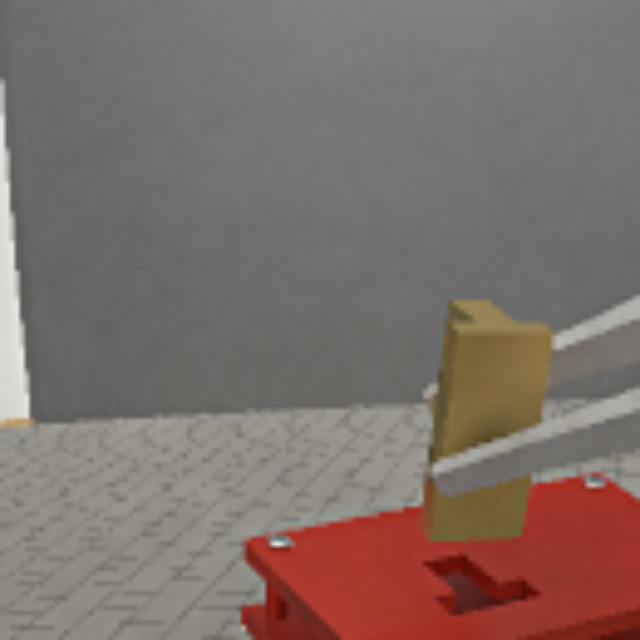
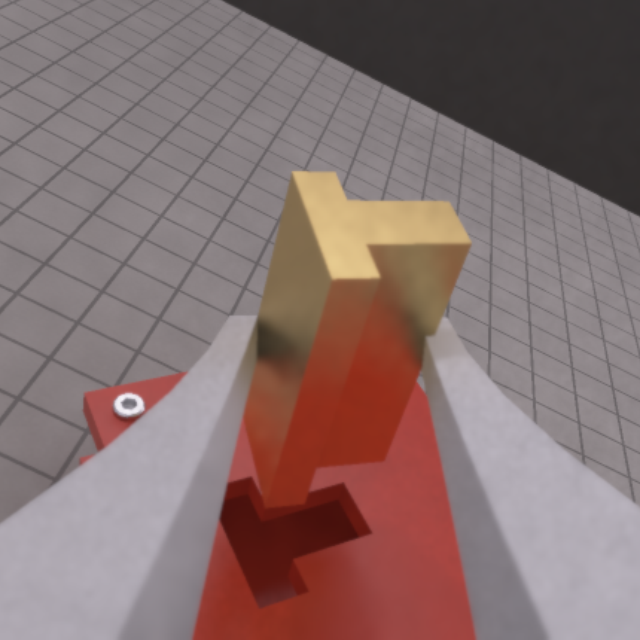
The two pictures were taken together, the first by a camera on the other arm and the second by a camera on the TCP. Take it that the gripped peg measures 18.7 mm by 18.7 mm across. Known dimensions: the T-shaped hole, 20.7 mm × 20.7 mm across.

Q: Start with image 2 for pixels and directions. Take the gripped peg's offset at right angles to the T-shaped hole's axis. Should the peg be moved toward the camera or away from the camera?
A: toward the camera
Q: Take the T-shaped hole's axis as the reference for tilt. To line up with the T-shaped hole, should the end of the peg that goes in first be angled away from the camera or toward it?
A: toward
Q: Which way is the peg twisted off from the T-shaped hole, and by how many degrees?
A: Clockwise, 11°
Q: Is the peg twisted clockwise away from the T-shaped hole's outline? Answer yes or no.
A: Yes
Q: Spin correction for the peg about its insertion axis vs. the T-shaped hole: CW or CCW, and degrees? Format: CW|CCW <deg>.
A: CCW 11
